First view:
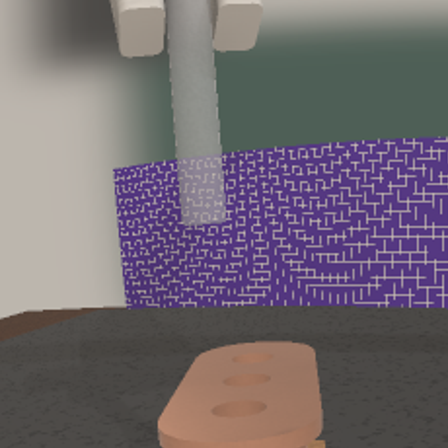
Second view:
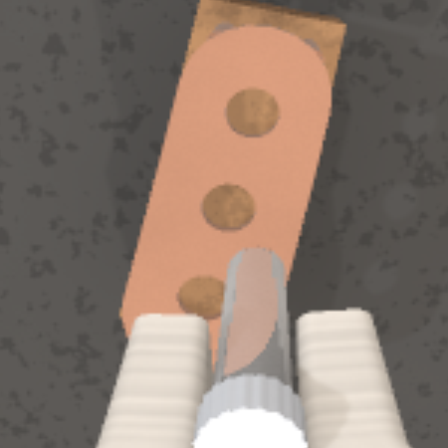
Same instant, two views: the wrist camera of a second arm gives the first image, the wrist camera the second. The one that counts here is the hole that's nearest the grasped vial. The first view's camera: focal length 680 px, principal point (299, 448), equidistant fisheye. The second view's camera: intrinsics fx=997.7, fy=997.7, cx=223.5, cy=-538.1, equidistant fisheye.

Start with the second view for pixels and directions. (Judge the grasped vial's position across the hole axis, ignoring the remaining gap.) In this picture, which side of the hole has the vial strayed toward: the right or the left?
It has strayed toward the right.

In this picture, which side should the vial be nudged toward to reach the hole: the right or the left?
It should be nudged toward the left.

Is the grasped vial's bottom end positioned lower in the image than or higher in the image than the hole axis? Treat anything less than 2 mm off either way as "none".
Lower

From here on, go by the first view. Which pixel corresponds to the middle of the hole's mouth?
(246, 379)

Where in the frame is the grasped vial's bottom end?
(204, 223)

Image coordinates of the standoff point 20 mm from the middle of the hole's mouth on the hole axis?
(239, 284)

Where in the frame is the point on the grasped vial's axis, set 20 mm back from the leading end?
(196, 126)

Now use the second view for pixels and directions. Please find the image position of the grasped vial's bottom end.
(256, 269)

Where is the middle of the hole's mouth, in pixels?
(228, 208)

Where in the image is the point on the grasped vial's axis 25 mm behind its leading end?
(254, 322)

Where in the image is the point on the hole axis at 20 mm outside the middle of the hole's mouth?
(223, 234)

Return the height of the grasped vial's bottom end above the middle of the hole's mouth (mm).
32.8 mm

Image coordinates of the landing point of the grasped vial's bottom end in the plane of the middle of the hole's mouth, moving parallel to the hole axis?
(259, 220)

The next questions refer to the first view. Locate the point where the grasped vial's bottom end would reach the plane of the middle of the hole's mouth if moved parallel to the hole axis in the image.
(218, 380)
